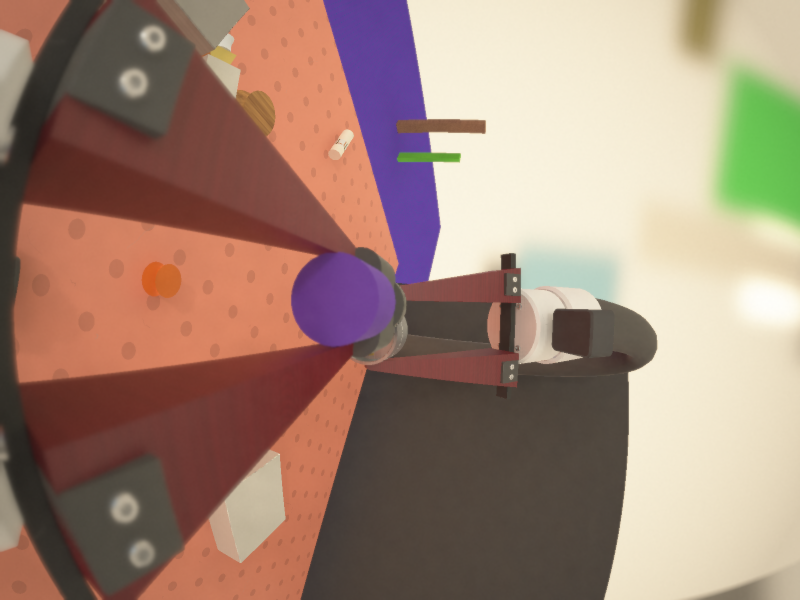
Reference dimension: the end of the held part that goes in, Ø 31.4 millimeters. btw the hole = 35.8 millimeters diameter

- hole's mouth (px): (365, 332)
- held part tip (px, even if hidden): (380, 304)
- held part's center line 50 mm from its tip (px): (355, 301)
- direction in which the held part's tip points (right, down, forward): [0.16, 0.04, 0.99]
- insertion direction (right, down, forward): [0.28, 0.01, 0.96]
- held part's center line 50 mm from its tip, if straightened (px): (342, 304)

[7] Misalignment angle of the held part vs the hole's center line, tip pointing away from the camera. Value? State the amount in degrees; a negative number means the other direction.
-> 7

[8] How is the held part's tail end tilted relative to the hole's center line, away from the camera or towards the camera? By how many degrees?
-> towards, 7°

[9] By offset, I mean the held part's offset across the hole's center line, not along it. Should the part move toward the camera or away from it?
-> away
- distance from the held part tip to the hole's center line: 20.2 mm
